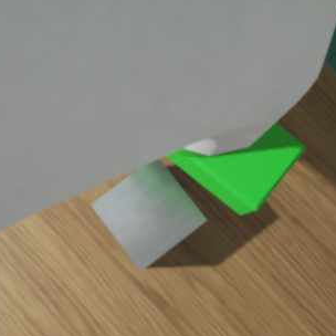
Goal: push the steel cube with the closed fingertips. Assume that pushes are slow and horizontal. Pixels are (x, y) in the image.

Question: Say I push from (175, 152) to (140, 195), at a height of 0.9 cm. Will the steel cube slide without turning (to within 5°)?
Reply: No
